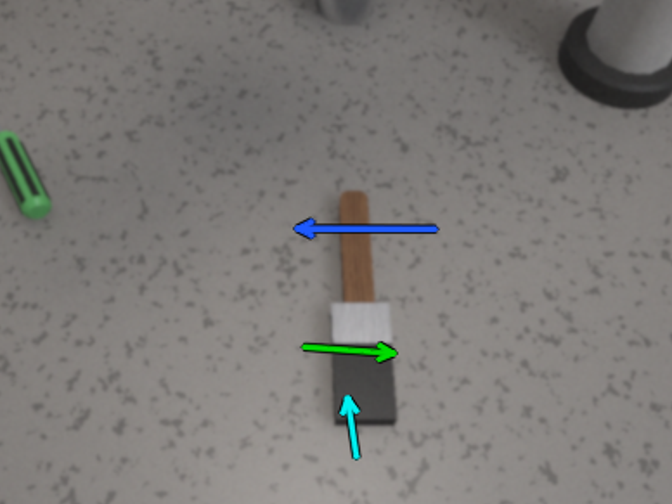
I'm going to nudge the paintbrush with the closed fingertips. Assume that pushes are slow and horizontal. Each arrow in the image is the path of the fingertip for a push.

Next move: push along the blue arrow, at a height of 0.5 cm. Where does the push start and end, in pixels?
From (435, 229) to (297, 228)

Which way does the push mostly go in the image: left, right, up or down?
left

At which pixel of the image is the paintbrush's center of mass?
(359, 312)

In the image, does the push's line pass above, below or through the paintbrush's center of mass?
Above it

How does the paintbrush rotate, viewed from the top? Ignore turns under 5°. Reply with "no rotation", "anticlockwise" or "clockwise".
anticlockwise
